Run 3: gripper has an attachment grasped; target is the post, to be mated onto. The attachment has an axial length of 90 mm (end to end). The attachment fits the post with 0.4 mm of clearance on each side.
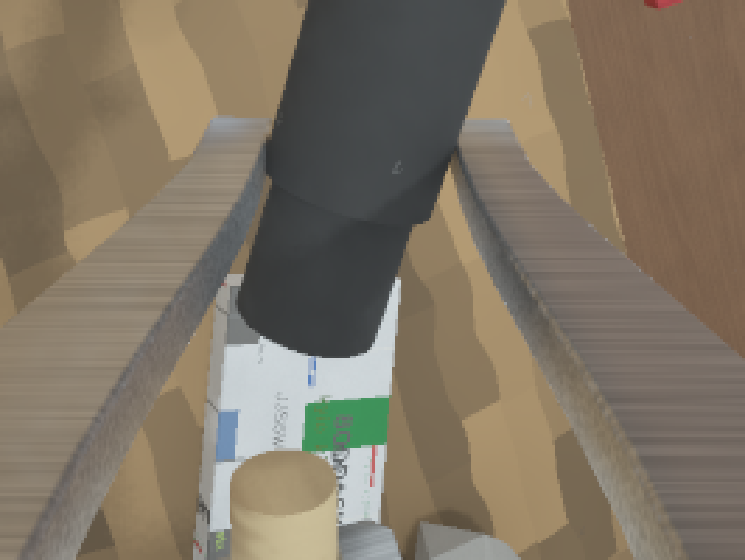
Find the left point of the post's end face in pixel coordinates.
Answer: [229, 483]
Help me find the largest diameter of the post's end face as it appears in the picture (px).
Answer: 107 px
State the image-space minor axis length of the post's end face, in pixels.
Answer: 66 px
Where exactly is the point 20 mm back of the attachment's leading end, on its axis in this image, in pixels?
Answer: [357, 155]
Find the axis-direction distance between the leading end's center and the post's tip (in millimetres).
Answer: 15.9 mm
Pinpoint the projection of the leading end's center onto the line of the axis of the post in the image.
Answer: [282, 347]
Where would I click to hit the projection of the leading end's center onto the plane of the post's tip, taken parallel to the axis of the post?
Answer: [305, 448]
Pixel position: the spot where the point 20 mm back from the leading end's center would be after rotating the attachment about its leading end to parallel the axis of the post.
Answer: [305, 149]
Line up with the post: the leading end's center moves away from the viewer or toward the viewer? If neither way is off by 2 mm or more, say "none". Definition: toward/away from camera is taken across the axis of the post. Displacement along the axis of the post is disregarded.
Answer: toward
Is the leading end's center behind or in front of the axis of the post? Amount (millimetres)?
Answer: behind, 5.8 mm
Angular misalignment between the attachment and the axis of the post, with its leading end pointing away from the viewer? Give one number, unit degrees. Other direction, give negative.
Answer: -1
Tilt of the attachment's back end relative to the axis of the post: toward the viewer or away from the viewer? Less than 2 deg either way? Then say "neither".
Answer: neither
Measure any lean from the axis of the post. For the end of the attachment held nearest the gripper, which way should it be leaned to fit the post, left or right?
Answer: left
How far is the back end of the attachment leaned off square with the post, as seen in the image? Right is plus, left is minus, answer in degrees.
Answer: 17°
